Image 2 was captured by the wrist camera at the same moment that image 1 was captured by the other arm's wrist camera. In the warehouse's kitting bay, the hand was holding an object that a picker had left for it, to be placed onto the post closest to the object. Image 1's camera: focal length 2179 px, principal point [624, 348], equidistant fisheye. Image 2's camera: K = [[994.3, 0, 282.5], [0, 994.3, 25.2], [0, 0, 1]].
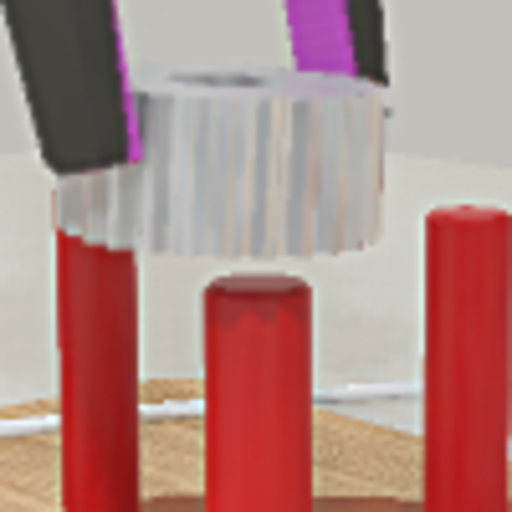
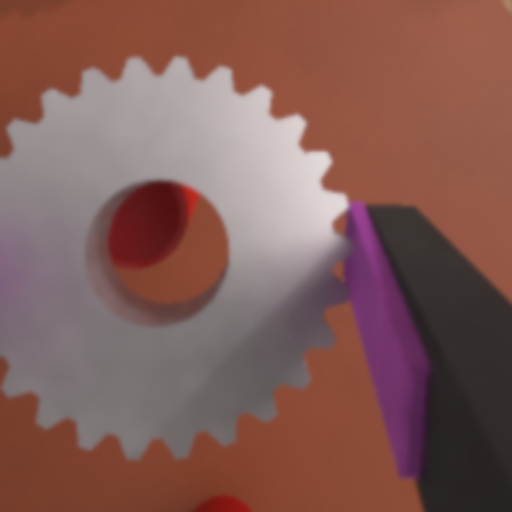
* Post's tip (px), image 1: [257, 281]
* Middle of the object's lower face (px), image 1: [217, 228]
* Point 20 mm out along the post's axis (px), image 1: [257, 111]
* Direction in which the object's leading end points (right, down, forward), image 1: [-0.08, 0.97, 0.22]
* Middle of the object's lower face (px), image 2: [169, 240]
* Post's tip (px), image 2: [134, 215]
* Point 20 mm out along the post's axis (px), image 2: [115, 234]
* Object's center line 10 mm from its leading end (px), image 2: [162, 246]
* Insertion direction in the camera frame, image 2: [-0.06, 0.10, 0.99]
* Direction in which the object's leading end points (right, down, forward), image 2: [-0.04, 0.14, 0.99]
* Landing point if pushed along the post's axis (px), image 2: [172, 233]
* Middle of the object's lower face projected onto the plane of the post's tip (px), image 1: [218, 285]
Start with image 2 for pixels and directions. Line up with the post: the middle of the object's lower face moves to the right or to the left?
Left
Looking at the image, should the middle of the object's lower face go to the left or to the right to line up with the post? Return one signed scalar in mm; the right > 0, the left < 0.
-4.6
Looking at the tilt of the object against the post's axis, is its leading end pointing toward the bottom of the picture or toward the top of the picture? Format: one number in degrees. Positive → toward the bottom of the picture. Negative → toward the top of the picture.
+3
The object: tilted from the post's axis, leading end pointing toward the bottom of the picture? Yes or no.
Yes
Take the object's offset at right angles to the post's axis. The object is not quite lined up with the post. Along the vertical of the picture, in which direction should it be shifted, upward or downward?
Upward
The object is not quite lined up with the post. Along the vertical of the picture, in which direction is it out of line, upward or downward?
Downward
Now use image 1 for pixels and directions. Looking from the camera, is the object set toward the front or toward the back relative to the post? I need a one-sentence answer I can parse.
It is set toward the front.
